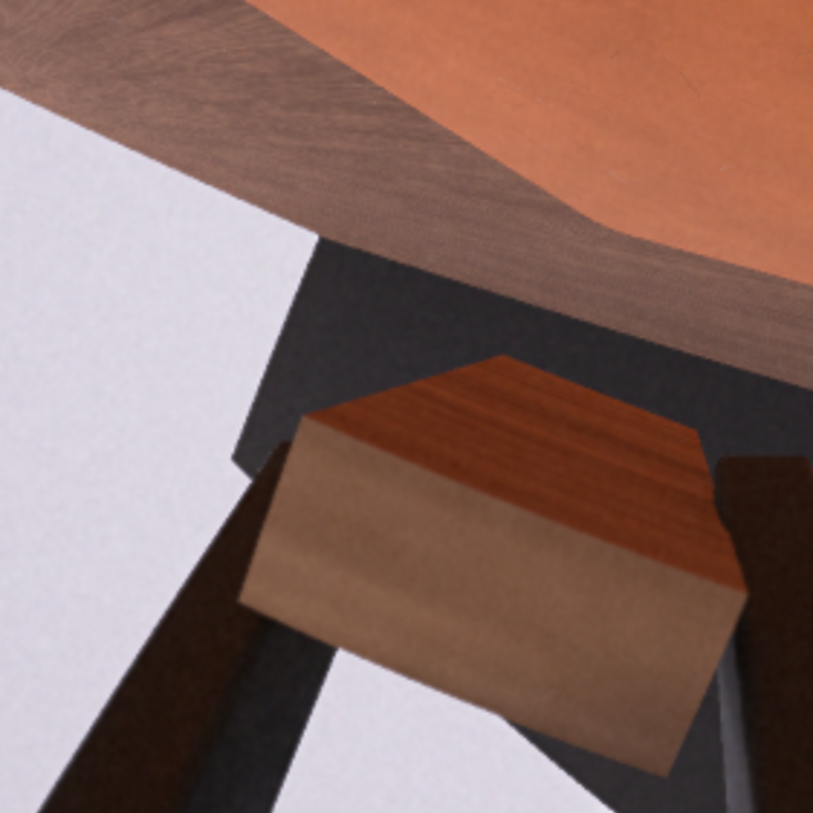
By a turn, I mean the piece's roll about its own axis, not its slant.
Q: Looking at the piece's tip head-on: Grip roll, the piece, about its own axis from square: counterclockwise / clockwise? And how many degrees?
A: counterclockwise, 20°
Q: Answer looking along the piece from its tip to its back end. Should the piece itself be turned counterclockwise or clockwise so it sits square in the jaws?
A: clockwise
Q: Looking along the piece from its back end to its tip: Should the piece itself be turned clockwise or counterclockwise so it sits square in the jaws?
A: counterclockwise
